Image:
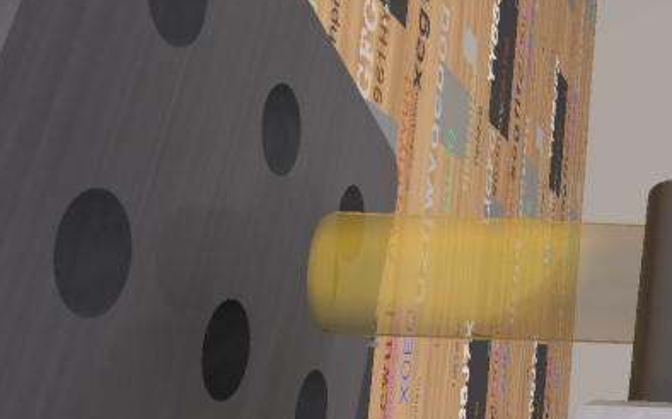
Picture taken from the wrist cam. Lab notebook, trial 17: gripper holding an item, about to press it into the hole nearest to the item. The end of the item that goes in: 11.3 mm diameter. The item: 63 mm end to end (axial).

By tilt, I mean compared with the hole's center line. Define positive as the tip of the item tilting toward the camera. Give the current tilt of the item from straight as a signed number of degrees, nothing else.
6
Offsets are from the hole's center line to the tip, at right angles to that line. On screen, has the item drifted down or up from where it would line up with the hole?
Down
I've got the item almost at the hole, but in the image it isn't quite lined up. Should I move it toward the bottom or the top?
top
